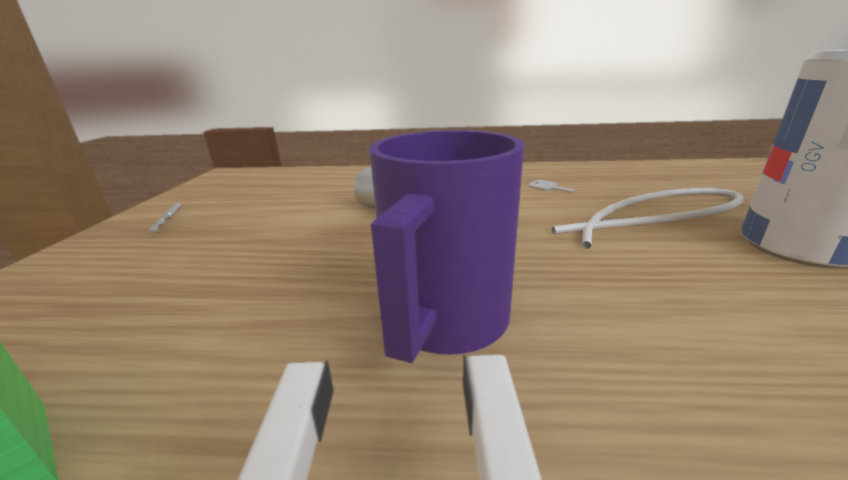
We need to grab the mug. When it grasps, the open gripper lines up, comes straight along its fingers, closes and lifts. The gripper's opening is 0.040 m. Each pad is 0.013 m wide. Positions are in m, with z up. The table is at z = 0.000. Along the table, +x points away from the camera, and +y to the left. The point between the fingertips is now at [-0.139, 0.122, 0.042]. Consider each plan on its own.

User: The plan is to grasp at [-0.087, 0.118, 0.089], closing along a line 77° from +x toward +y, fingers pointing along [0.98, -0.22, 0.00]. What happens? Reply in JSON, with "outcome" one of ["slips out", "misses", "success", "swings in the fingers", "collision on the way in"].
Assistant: {"outcome": "misses"}

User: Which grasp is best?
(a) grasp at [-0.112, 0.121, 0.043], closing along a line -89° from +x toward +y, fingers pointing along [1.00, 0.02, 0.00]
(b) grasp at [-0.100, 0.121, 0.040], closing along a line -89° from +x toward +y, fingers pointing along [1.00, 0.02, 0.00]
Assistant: (b)

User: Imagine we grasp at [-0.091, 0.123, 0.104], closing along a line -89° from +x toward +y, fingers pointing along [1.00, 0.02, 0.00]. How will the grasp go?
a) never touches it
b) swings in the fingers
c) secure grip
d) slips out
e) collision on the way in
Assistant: a
